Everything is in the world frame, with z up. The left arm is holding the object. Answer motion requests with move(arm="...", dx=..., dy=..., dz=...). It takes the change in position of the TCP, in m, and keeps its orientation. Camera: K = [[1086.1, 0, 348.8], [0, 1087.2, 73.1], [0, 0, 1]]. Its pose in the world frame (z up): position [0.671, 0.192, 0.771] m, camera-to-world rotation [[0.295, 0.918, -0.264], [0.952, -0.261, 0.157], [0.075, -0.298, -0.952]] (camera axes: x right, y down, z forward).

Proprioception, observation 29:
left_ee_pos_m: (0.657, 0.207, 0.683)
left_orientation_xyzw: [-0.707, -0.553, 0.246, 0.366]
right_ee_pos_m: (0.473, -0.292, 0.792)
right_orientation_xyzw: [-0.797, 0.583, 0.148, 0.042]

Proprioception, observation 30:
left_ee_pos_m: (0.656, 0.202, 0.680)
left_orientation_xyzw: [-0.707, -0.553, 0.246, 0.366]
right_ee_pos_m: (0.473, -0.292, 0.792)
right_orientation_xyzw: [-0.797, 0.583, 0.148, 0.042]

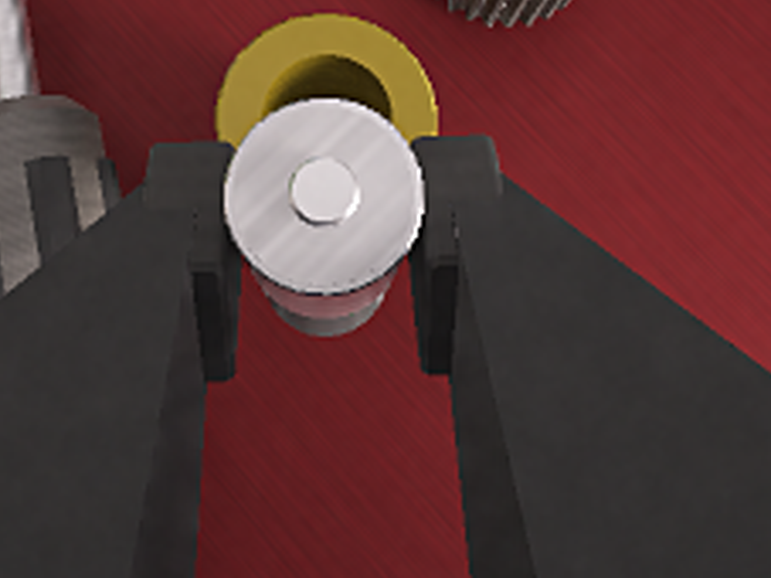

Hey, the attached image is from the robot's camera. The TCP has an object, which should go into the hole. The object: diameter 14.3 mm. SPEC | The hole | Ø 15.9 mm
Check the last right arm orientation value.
[-0.797, 0.583, 0.148, 0.042]
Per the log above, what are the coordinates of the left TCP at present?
(0.656, 0.202, 0.680)
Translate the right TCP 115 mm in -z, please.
move(arm="right", dx=0.000, dy=0.000, dz=-0.115)
